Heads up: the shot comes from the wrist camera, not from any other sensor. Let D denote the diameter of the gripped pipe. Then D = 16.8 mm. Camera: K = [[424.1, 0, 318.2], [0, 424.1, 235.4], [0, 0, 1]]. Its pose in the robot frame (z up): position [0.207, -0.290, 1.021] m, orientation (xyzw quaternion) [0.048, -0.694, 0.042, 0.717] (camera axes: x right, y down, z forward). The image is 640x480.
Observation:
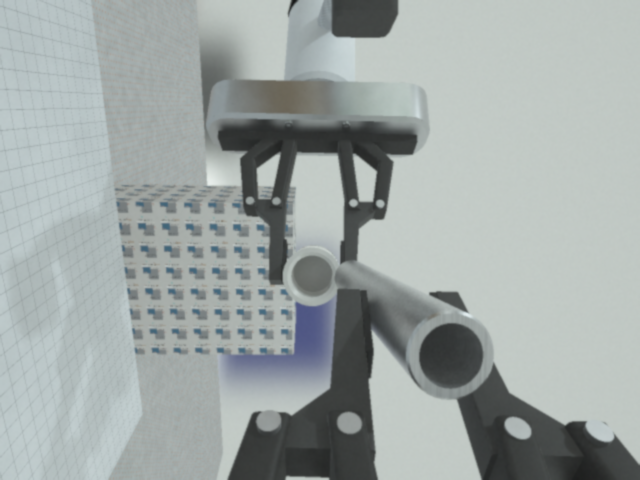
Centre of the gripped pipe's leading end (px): (351, 277)
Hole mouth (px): (312, 276)
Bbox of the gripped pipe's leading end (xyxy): [334, 260, 369, 295]
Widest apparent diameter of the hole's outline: 42 px
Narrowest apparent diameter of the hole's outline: 42 px
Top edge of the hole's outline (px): (312, 255)
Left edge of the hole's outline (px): (290, 276)
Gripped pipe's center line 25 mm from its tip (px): (360, 284)
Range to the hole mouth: 21.7 cm
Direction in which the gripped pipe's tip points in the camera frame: [-0.07, -0.02, 1.00]
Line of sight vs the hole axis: 7°
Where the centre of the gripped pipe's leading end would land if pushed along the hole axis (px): (350, 275)
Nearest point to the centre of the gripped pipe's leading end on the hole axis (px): (311, 279)
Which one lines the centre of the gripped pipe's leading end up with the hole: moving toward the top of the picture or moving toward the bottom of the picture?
Down
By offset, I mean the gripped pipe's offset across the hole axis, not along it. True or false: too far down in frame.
False
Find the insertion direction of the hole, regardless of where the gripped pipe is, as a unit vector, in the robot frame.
[-0.99, -0.15, 0.04]
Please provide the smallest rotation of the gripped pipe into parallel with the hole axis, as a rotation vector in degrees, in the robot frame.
[-1, 5, 0]
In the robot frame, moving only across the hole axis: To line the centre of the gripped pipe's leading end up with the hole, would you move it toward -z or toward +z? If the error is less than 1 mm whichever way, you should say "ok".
-z
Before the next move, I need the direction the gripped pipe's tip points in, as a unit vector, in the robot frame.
[-0.99, -0.14, -0.04]
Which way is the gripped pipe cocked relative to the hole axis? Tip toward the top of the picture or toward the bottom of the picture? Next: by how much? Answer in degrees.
0°
